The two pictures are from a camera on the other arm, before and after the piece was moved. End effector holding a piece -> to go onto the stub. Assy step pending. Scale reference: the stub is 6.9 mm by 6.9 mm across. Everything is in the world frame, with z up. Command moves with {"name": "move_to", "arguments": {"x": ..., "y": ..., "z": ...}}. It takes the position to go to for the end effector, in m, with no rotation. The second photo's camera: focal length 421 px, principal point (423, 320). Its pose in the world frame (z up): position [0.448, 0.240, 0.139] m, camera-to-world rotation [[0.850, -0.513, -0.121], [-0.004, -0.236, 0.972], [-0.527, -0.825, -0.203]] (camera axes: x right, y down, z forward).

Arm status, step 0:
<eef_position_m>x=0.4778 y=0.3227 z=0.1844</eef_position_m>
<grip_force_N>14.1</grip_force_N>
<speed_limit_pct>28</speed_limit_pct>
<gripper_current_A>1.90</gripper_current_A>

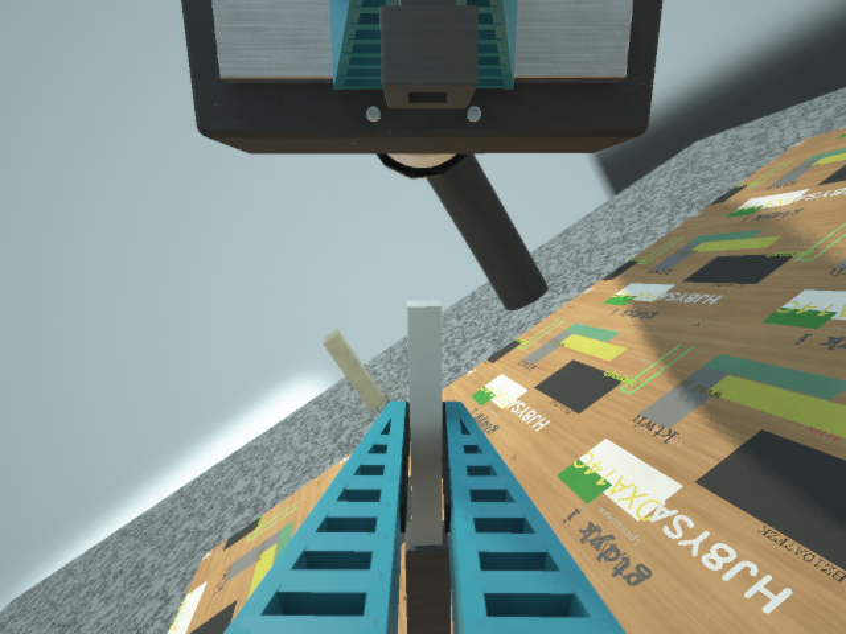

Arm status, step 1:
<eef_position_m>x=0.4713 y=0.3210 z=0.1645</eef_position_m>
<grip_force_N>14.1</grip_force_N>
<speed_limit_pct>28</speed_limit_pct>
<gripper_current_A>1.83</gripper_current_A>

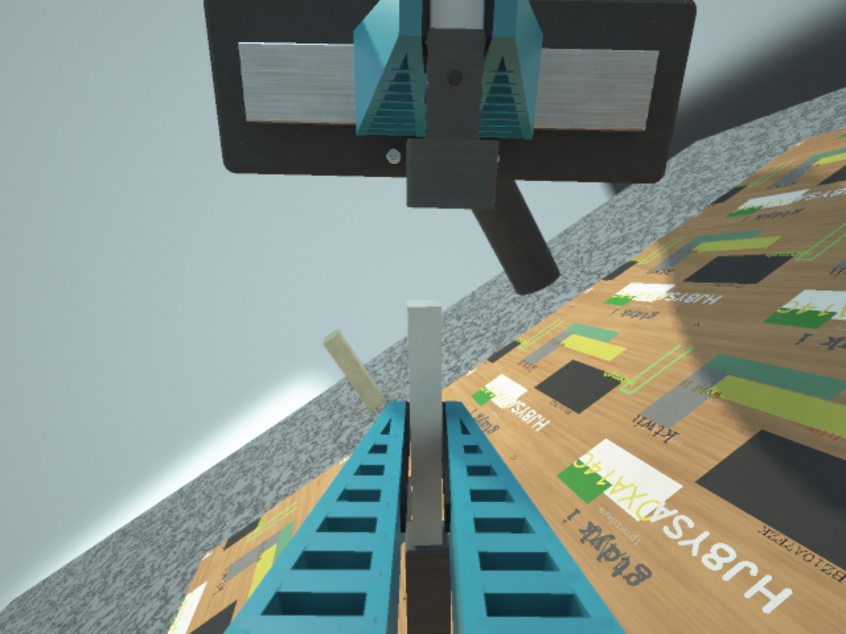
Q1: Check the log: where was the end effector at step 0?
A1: x=0.4778 y=0.3227 z=0.1844
